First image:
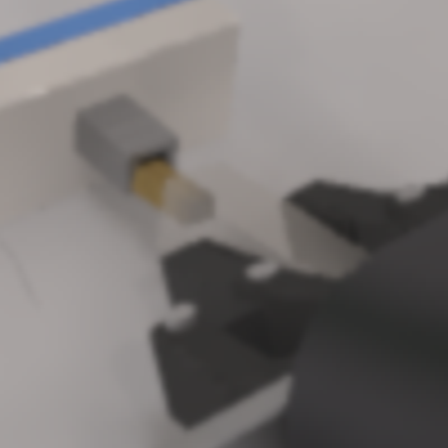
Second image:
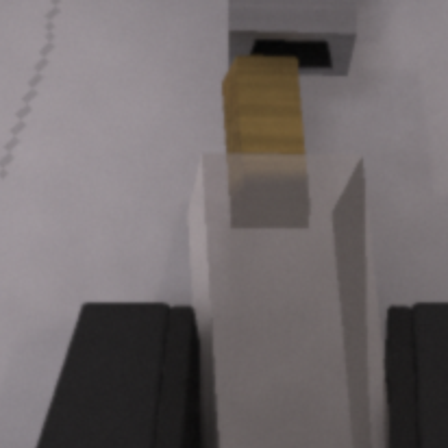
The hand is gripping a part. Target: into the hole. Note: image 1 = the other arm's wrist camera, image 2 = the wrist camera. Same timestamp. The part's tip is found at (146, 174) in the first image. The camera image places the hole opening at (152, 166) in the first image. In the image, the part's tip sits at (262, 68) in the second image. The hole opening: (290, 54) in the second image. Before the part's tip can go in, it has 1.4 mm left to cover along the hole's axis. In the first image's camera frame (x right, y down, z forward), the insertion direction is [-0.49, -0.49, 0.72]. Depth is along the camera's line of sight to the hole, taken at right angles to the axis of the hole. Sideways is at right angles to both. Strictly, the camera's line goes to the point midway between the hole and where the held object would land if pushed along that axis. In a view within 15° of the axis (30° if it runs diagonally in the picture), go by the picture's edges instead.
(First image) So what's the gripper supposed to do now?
Tilt the part's tail end 6 deg toward the bottom of the picture, pivoting on its tip. Turn it 7 deg counterclockwise, as seen from its tail end. Shift the part 2 mm toward the top of the picture and 2 mm to the far side. Then slide it straight in.
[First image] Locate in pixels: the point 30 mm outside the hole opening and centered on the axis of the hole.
(265, 261)
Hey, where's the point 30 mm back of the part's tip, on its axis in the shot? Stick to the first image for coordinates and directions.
(270, 255)
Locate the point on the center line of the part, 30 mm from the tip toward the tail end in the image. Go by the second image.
(288, 408)
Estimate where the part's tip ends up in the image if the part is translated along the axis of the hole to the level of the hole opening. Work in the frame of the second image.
(262, 52)
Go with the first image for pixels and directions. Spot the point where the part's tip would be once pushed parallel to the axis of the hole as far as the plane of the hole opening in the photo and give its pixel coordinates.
(141, 170)
